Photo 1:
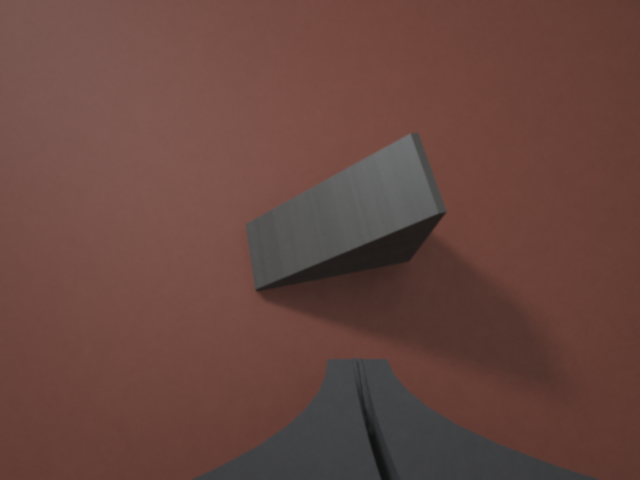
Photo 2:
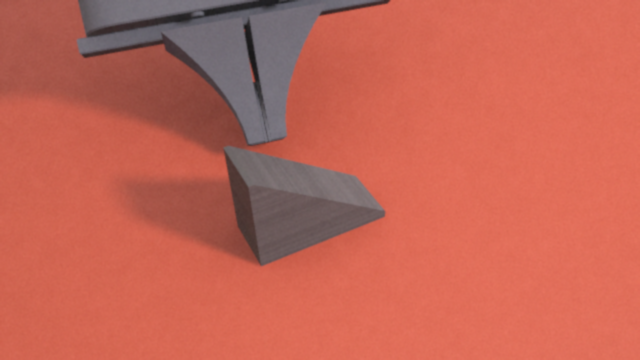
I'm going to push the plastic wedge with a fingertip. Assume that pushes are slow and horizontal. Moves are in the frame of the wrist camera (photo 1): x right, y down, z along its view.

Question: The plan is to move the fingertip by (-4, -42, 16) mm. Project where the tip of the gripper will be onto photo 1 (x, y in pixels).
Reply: (338, 218)

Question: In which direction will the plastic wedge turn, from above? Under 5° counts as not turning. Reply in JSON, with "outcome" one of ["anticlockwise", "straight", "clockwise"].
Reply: {"outcome": "clockwise"}

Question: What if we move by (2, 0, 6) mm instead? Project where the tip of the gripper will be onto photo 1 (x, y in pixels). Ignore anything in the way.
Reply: (362, 364)

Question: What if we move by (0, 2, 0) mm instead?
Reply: (356, 380)

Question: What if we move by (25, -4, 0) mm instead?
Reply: (449, 359)
